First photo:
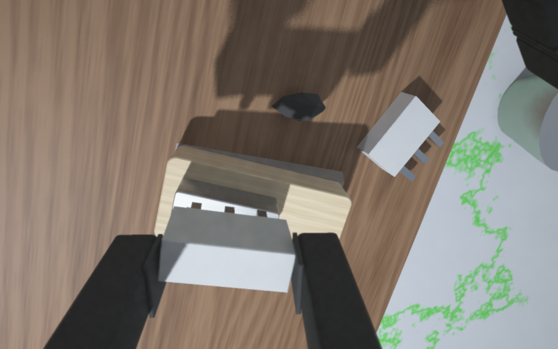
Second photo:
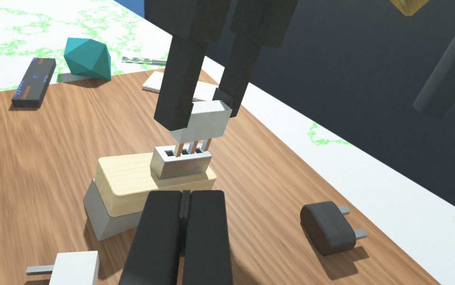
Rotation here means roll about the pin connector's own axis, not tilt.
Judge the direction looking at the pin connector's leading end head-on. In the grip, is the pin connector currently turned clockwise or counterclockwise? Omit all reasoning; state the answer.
counterclockwise
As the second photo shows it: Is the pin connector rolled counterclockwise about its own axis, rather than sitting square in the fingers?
no
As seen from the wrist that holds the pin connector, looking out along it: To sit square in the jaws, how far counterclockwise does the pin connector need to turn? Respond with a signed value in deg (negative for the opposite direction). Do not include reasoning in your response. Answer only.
9
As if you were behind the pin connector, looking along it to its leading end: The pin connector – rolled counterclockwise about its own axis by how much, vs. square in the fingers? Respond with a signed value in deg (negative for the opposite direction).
-9
